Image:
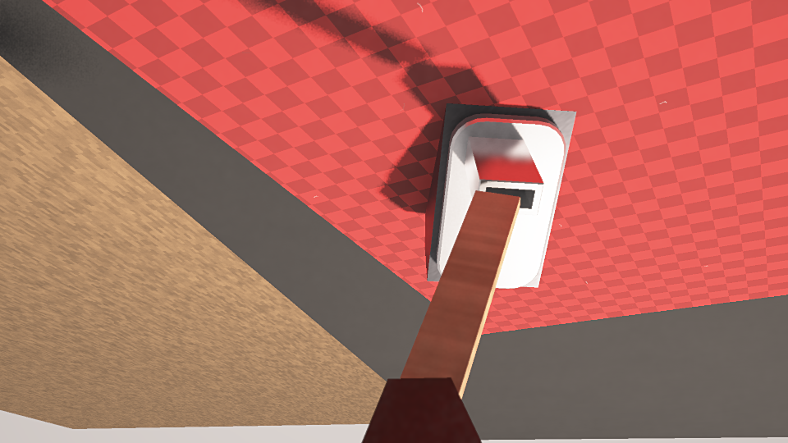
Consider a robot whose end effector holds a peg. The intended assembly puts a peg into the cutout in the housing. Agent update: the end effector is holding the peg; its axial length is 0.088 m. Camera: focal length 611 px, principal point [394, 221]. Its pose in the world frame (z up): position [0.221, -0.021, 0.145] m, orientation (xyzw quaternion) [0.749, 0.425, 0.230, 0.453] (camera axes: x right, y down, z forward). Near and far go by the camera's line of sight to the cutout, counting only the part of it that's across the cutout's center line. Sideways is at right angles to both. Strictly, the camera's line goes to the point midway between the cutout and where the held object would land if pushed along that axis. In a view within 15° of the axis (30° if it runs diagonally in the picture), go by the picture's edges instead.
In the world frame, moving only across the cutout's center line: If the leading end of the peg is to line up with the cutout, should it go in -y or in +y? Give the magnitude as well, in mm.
3 mm +y

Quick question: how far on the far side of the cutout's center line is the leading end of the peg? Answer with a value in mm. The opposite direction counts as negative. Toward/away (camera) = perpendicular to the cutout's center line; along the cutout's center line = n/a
-4

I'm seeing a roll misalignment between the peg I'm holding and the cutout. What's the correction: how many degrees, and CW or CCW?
6° CW

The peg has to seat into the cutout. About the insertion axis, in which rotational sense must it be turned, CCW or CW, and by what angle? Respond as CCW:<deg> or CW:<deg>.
CW:6

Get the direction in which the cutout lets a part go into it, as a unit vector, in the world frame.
[0.43, -0.30, -0.85]

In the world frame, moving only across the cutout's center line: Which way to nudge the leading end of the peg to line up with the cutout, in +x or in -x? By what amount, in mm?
4 mm +x

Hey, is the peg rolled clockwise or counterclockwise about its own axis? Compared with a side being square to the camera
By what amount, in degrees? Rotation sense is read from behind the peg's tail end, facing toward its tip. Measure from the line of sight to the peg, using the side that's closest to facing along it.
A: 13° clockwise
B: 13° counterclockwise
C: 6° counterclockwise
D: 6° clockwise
B

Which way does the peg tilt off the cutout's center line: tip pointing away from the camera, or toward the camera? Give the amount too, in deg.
5° toward

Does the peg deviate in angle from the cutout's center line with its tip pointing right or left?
right

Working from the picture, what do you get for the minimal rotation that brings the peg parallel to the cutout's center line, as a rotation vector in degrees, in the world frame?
[-20, -2, -10]

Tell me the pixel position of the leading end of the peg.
[497, 199]

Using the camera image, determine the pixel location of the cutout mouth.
[509, 198]

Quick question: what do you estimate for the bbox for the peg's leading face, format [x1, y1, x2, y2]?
[475, 190, 520, 209]

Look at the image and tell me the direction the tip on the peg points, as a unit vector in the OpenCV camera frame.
[0.33, -0.63, 0.70]

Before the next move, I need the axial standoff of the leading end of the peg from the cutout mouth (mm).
6

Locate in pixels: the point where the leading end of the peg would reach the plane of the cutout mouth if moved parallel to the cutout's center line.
[494, 190]

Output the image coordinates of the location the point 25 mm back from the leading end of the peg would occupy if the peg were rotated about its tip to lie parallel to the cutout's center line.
[510, 243]

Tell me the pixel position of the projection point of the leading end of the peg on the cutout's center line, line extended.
[512, 207]
